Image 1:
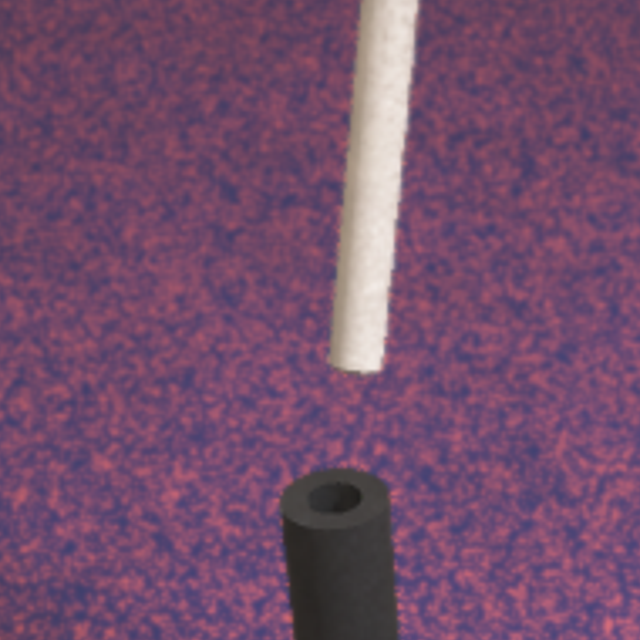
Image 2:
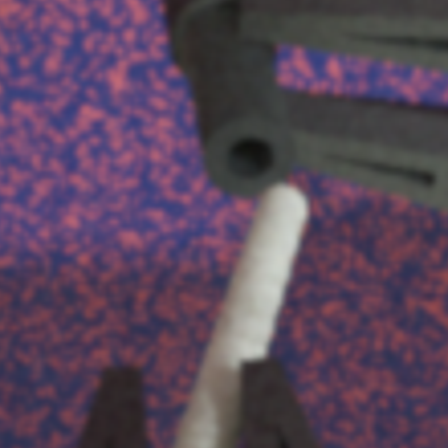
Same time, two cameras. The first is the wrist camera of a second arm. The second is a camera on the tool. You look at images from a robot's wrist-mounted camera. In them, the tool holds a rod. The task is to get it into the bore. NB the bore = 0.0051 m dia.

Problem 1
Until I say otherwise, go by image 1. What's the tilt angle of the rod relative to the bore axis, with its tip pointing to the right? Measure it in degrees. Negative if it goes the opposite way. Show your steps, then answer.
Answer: Tip at [354, 369]
20 mm back along its center line: [377, 134]
If it were straight, that would be at [337, 150]
The difference has a component of 41.9 px to the right
At about 12.39 px/mm, that's 41.9 / 12.39 = 3.4 mm
Its back end leans asin(3.4 / 20) = 10° that way, so its tip points to the left
Answer: -10
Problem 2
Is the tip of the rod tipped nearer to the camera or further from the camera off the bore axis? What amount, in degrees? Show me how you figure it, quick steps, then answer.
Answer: If it were straight, the rod would be seen about 61° from end-on
It's seen about 76° from end-on
Its back end leans 76 - 61 = 15° further from the camera, so its tip points nearer to the camera
Answer: 15° nearer
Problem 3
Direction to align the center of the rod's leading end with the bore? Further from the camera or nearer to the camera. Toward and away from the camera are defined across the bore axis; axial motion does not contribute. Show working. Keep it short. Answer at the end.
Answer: Image 1: tip at [354, 369], bore at [334, 498]
Image 2: tip at [282, 206], bore at [250, 158]
Let g be the gap along the axis, d the offset away from image 1's camera, and s the offset to the right in image 1
s ≈ 2.7 mm
In image 1 it looks 10.7 mm out along the axis: 0.83 g + 0.55 d - 0.01 s = 10.7
In image 2 it looks 2.1 mm across the axis (right is positive): -0.95 d + 0.32 s = 2.1
Solving: g = 13.8 mm, d = -1.3 mm
Answer: Further
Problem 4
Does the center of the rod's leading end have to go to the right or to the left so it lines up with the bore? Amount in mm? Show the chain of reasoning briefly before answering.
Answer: Tip at [354, 369], bore at [334, 498]
Gap along the axis ≈ 13.7 mm
Pushed straight in, it lands at [365, 504]
Its miss has a component of 30.2 px to the right
Scale that way ≈ 11.27 px/mm
Offset = 30.2 / 11.27 = 2.7 mm
Answer: 2.7 mm left
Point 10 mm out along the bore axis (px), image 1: [325, 401]
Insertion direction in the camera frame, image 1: [0.08, 0.87, 0.49]
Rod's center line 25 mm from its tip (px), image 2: [251, 303]
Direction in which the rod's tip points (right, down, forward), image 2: [0.14, -0.25, 0.96]
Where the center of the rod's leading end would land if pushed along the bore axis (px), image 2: [266, 136]
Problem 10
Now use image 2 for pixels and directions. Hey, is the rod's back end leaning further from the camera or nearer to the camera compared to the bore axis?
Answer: Nearer
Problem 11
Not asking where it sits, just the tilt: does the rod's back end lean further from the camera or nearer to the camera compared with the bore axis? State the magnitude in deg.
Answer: 14° nearer
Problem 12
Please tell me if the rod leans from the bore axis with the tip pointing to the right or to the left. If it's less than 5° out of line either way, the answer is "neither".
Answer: Right
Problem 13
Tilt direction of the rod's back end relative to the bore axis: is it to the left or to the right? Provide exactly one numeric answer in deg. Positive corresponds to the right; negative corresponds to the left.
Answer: -11
